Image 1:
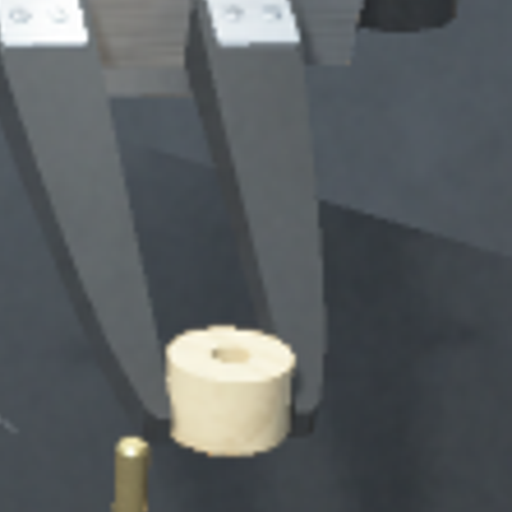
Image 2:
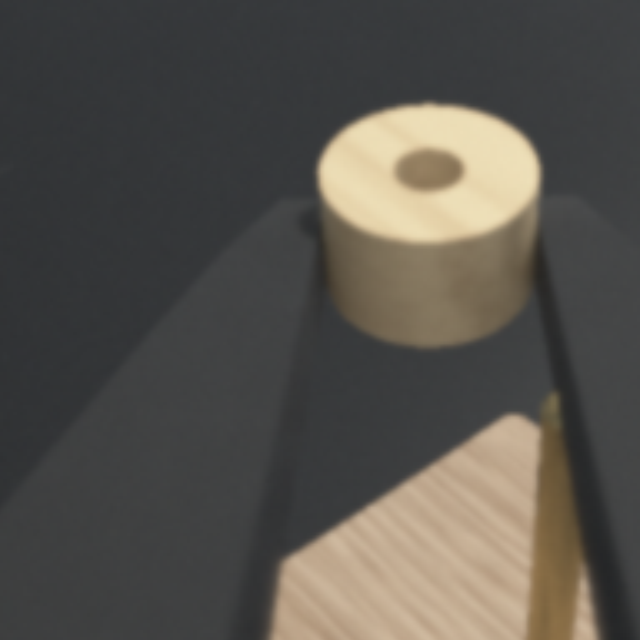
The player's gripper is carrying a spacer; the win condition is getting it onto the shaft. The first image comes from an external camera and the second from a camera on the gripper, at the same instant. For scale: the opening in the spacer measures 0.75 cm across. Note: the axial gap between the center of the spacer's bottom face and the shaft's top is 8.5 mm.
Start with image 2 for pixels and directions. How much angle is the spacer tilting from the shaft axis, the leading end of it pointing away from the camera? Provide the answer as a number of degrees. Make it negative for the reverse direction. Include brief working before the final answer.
Leading end at (430, 275)
10 mm back along its center line: (429, 204)
If it were straight, that would be at (429, 204)
The difference has a component of 0.0 px towards the camera
At about 6.05 px/mm, that's 0.0 / 6.05 = 0.0 mm
Its top leans asin(0.0 / 10) = 0° that way
Answer: 0

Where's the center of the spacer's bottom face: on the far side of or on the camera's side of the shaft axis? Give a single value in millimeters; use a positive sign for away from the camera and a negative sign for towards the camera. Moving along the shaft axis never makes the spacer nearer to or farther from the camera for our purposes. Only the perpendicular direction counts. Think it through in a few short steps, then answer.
Image 2: leading end at (430, 275), shaft at (570, 404)
Image 1: leading end at (225, 427), shaft at (133, 443)
Let g be the gap along the axis, d the offset away from image 2's camera, and s the offset to the right in image 2
s ≈ -15.5 mm
In image 2 it looks 12.7 mm out along the axis: 0.68 g + 0.73 d + 0.05 s = 12.7
In image 1 it looks 3.8 mm out along the axis: 0.89 g - 0.45 d - 0.06 s = 3.8
Solving: g = 8.5 mm, d = 10.5 mm
Answer: 10.5

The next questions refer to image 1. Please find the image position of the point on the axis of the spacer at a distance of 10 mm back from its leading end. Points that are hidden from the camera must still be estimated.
(229, 377)

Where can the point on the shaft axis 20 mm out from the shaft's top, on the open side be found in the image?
(138, 345)

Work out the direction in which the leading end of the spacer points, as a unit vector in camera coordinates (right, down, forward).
[-0.06, 0.87, 0.49]

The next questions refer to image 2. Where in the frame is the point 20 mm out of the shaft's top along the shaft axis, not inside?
(581, 264)

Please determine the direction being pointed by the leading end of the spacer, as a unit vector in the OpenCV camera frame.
[0.01, 0.83, 0.55]

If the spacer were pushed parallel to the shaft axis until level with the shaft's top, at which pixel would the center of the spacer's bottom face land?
(431, 331)

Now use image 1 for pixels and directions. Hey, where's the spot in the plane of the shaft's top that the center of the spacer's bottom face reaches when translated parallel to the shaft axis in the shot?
(223, 468)

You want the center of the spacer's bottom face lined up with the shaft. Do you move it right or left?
left
